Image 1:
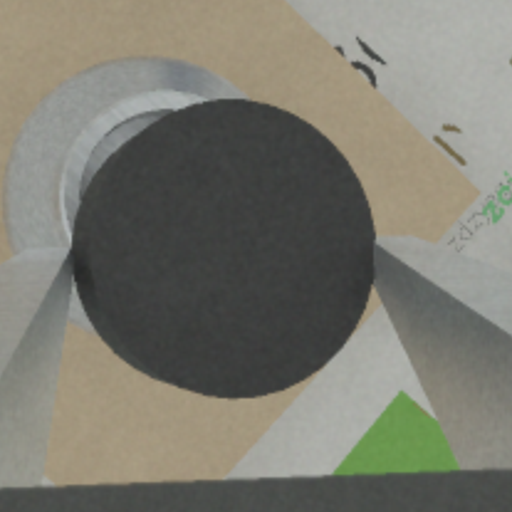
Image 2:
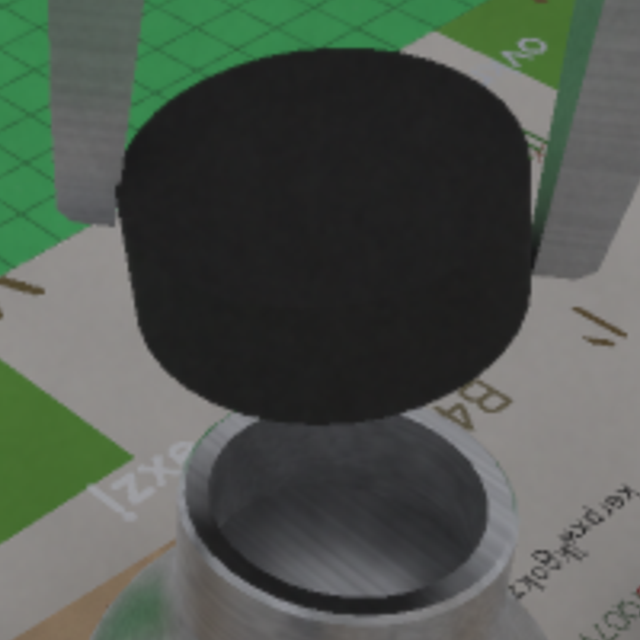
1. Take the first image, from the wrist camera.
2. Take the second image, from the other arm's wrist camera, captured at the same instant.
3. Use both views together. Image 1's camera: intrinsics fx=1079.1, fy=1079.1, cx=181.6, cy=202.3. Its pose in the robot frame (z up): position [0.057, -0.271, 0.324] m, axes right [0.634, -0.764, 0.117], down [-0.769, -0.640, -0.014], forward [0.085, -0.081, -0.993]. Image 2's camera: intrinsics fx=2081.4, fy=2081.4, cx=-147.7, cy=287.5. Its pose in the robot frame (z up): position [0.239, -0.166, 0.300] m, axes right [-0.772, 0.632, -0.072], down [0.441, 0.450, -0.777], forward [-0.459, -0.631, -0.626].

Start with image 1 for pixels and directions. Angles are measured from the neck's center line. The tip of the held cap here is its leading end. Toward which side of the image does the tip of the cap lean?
Left
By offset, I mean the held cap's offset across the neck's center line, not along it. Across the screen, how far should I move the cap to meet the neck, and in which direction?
4.3 mm to the left
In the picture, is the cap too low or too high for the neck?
It's too low in the picture.
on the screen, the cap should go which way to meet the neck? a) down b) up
b
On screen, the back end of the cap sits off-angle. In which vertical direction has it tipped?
Up
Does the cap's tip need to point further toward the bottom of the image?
No
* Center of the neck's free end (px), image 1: [167, 196]
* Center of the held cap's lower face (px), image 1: [205, 251]
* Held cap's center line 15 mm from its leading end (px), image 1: [229, 248]
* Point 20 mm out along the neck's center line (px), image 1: [178, 194]
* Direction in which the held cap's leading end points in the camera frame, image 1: [-0.25, 0.08, 0.97]
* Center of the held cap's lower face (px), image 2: [328, 286]
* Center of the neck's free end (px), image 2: [346, 495]
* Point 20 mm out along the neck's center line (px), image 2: [358, 381]
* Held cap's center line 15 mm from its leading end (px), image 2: [320, 197]
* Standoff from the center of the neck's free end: 26.4 mm
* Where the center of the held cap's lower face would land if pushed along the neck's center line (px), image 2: [314, 438]
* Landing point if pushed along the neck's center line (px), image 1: [187, 247]
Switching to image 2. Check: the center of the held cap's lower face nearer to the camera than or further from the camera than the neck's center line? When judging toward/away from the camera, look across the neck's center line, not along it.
Further
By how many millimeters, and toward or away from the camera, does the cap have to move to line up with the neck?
10.4 mm toward the camera.
